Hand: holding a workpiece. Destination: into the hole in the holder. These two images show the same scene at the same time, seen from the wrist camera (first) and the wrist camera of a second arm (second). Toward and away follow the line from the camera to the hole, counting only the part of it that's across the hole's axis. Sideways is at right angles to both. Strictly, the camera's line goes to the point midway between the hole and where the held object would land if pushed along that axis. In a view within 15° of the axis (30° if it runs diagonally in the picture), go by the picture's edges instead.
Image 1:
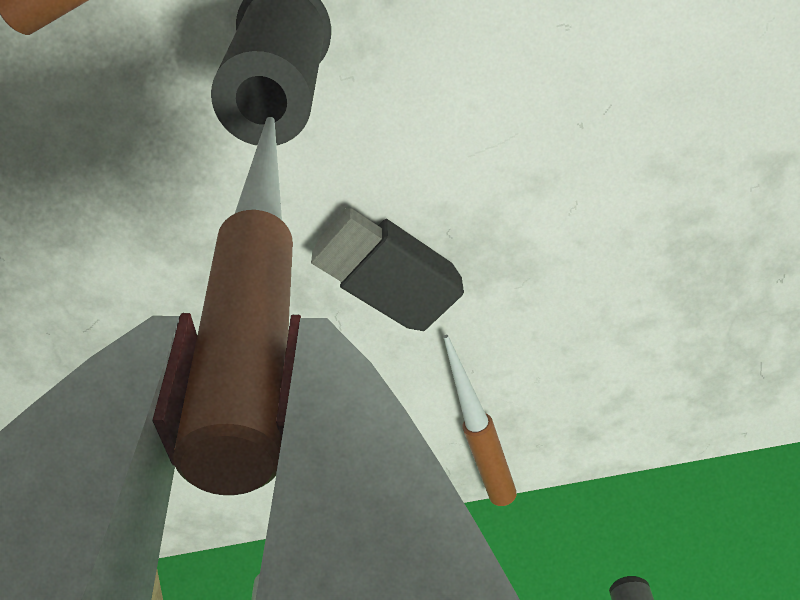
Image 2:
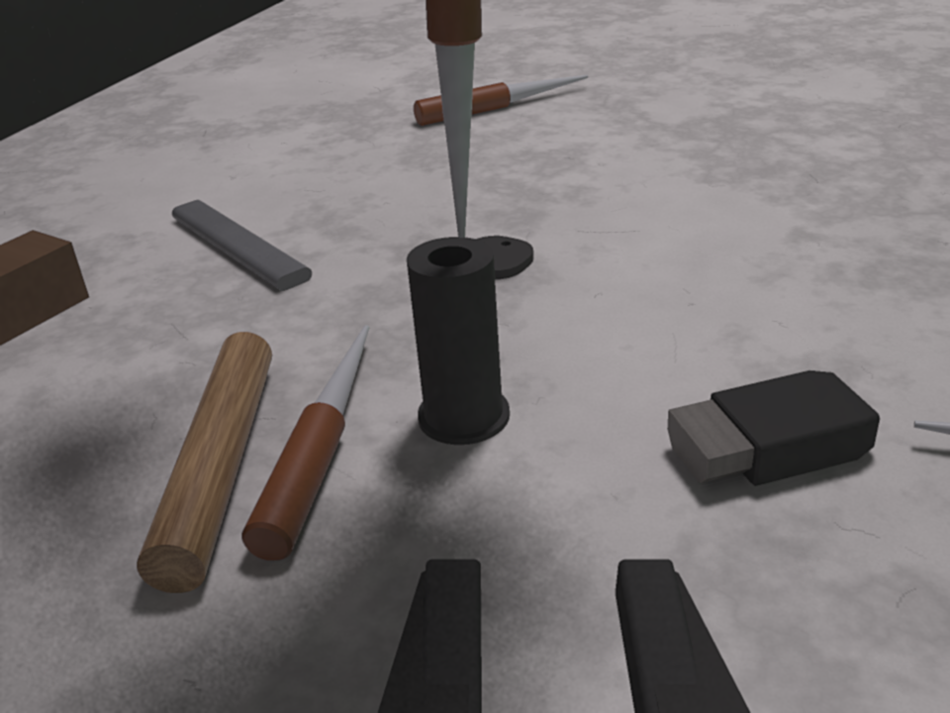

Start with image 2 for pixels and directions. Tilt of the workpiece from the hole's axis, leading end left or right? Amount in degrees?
left, 2°
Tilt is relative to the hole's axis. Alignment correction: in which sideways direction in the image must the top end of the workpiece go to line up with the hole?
Left
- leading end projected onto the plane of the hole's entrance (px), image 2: [463, 254]
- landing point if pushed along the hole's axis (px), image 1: [272, 111]
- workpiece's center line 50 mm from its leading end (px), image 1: [255, 239]
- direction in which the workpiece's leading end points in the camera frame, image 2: [0.03, 0.86, 0.50]
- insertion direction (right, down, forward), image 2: [0.06, 0.84, 0.55]
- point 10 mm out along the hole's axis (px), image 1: [255, 118]
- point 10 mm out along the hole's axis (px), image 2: [446, 221]
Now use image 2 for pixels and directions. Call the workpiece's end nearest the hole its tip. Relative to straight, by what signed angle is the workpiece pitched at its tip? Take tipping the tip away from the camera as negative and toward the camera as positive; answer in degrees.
+3°
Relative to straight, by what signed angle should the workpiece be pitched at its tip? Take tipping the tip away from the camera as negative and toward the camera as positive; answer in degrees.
-3°
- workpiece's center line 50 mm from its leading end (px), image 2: [454, 39]
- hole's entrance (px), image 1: [261, 100]
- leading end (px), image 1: [270, 120]
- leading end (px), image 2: [461, 236]
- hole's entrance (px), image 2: [449, 256]
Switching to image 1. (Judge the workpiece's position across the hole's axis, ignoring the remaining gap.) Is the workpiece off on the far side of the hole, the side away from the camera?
Yes
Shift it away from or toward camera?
Toward
